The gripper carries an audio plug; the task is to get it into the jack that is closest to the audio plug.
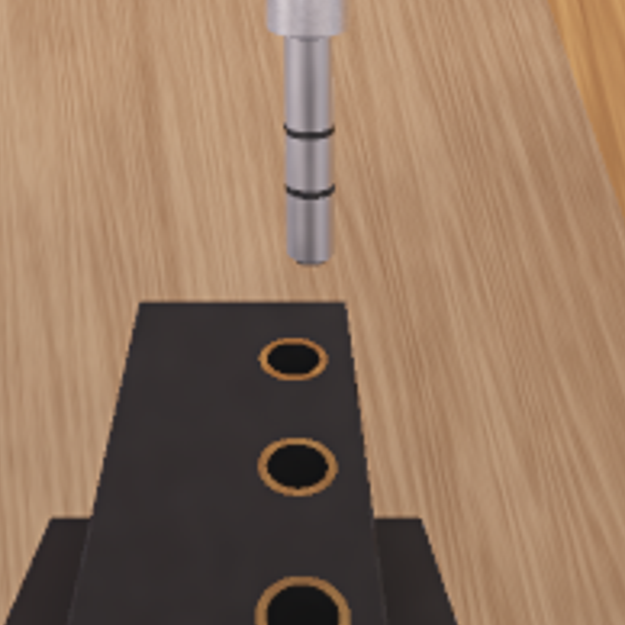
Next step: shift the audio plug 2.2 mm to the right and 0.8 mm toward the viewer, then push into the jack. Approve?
Not yet. That move goes the wrong way. Move the audio plug 2.2 mm to the left and 0.8 mm toward the viewer. Then guide it straight in.
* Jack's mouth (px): [293, 358]
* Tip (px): [310, 257]
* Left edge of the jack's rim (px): [267, 358]
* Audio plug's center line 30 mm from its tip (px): [308, 25]
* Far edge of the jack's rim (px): [293, 342]
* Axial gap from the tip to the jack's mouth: 13.1 mm
